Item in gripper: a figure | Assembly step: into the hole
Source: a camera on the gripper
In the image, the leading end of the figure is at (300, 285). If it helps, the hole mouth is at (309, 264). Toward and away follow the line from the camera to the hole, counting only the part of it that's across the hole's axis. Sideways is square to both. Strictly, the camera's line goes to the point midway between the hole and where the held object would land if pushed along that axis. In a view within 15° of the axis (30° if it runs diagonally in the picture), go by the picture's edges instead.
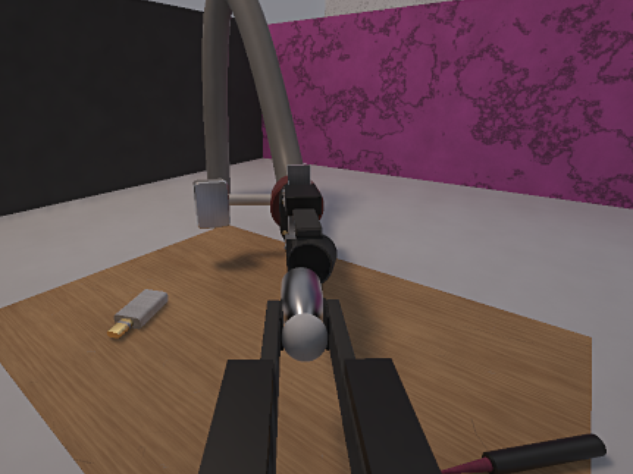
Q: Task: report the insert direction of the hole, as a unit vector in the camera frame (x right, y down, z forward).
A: [0.27, -0.31, 0.91]
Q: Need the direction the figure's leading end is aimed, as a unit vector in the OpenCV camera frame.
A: [0.03, -0.31, 0.95]
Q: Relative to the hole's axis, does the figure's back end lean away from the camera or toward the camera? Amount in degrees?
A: Toward, 6°
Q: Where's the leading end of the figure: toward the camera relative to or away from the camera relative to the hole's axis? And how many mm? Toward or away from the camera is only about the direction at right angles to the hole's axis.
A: Away, 5 mm
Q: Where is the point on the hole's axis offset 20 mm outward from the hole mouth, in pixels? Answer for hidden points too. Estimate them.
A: (303, 276)
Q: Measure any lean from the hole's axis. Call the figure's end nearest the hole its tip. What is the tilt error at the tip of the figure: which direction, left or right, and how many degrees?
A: Left, 13°
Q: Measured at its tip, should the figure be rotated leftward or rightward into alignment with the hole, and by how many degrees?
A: Rightward, 13°
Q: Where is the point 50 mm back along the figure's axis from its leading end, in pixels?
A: (303, 327)
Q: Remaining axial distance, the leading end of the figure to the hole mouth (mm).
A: 22 mm
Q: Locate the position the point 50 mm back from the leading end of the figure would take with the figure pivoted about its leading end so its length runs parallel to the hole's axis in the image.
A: (279, 325)
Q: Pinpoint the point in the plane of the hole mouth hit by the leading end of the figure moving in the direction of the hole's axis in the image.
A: (307, 272)
